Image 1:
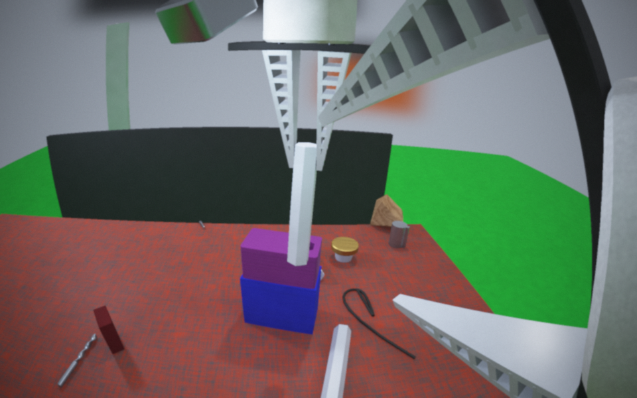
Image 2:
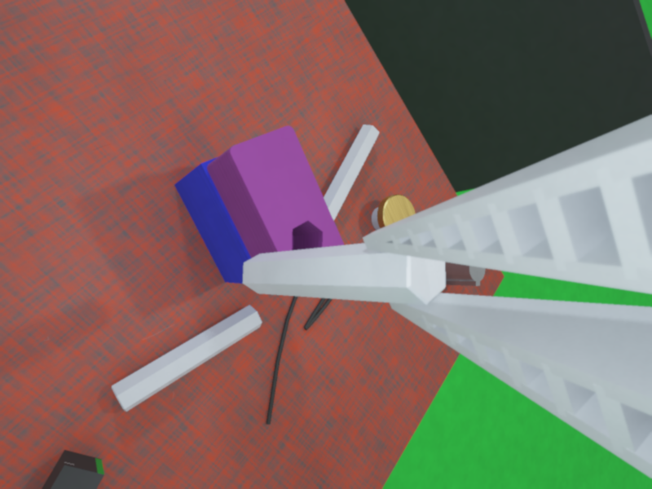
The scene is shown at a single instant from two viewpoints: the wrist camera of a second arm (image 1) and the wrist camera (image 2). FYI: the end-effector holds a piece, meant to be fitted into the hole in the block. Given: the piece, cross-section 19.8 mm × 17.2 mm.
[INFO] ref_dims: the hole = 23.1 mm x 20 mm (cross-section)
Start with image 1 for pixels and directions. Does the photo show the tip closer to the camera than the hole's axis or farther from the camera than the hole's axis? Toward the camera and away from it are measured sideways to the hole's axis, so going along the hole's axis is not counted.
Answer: Closer
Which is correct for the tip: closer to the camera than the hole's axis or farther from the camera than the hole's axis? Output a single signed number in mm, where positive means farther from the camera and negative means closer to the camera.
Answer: -37.0
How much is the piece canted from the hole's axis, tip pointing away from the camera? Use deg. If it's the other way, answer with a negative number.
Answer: -4
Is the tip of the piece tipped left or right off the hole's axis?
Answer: Left
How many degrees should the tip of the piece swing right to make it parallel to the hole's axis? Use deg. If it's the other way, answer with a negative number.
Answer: 2
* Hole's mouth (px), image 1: (304, 245)
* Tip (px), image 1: (297, 261)
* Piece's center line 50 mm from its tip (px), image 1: (301, 209)
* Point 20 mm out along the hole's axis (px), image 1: (305, 228)
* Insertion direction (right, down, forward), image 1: [-0.07, 0.92, 0.39]
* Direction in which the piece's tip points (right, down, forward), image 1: [-0.10, 0.94, 0.33]
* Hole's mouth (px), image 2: (307, 240)
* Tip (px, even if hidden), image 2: (258, 273)
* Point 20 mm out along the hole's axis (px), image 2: (327, 238)
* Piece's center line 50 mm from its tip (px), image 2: (316, 272)
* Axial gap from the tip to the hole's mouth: 5.9 mm
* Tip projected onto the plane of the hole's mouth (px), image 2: (253, 273)
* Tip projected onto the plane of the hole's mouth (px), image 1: (297, 266)
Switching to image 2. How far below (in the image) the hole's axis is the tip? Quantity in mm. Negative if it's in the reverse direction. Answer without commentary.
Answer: 15.8
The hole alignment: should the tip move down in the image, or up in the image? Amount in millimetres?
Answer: Up, 15.8 mm
